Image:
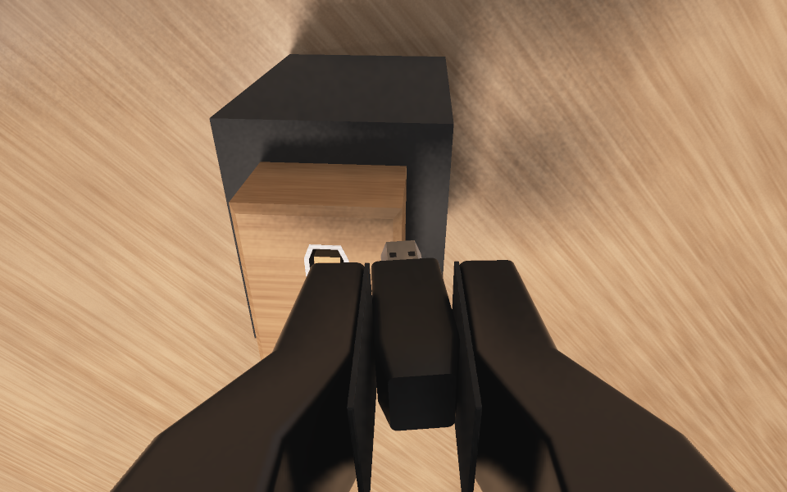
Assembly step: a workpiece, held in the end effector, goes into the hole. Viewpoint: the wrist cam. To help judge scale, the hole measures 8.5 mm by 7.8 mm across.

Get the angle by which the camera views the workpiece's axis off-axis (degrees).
30 deg
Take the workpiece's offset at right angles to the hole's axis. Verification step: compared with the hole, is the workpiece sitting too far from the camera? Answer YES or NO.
NO
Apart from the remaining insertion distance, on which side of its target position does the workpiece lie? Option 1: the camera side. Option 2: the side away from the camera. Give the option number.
1
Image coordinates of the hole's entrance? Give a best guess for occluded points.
(326, 262)
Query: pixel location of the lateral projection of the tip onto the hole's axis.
(315, 298)
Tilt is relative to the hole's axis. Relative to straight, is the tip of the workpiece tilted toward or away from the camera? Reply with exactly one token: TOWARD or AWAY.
AWAY
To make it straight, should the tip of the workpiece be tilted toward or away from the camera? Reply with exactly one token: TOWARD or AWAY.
TOWARD
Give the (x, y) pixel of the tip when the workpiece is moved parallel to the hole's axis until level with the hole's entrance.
(403, 223)
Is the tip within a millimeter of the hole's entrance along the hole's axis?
No
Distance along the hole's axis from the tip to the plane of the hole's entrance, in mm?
14 mm
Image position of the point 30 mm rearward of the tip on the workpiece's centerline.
(415, 356)
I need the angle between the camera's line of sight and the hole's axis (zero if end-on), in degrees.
36 deg
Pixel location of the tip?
(400, 256)
